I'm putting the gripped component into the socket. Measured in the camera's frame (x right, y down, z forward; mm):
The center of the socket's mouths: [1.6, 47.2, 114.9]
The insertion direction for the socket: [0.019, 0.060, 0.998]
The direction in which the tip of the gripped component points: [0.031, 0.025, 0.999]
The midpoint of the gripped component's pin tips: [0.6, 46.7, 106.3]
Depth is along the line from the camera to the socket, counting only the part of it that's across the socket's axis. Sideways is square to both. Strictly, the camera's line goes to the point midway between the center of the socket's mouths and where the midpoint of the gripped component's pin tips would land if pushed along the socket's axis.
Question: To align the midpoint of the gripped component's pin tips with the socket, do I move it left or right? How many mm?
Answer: Right, 1 mm

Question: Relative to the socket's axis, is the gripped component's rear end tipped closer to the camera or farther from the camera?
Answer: Farther

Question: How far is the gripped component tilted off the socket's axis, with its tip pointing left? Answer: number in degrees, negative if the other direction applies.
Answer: -1
